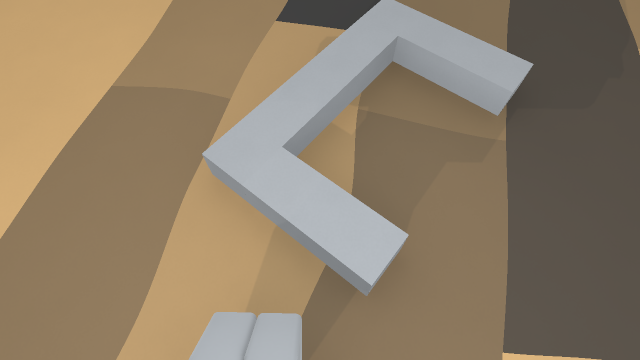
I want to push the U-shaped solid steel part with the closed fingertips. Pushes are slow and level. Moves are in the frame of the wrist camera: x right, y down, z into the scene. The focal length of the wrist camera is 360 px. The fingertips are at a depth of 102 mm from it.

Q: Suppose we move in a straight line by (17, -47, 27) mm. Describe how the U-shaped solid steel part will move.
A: It slides along with almost no turn.

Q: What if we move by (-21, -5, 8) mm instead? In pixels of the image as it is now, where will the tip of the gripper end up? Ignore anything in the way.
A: (192, 318)
